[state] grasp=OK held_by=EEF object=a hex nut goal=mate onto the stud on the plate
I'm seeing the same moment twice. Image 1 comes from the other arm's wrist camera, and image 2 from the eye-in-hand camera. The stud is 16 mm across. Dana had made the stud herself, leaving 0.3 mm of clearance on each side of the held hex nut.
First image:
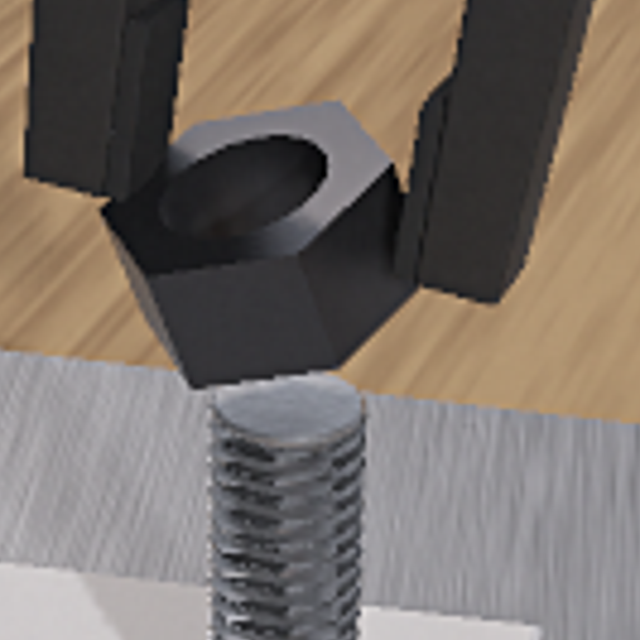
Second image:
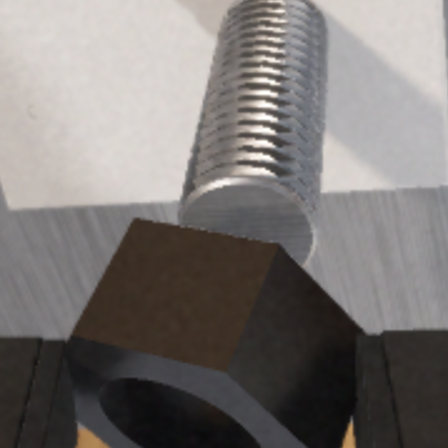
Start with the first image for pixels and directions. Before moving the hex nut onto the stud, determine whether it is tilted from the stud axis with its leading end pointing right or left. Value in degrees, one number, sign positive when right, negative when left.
19

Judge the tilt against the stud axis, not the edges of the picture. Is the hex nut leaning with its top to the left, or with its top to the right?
Top to the left

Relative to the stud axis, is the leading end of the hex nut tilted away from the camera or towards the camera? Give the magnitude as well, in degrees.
away, 8°

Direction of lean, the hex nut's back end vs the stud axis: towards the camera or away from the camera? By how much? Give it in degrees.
towards, 8°
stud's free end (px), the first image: (288, 400)
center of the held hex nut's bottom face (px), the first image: (288, 300)
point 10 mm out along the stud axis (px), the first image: (290, 310)
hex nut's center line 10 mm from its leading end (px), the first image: (256, 217)
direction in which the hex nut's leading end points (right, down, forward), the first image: [0.23, 0.73, 0.65]
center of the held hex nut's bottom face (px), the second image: (233, 309)
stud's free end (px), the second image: (246, 236)
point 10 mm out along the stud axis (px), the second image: (236, 302)
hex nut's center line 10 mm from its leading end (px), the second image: (195, 396)
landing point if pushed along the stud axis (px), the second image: (243, 236)
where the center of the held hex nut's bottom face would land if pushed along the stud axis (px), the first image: (286, 400)

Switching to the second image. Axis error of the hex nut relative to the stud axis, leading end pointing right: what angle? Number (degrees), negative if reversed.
14

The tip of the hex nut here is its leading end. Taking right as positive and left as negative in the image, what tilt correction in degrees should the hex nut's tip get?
-14°

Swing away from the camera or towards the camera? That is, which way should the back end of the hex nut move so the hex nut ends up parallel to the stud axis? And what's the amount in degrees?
towards, 15°
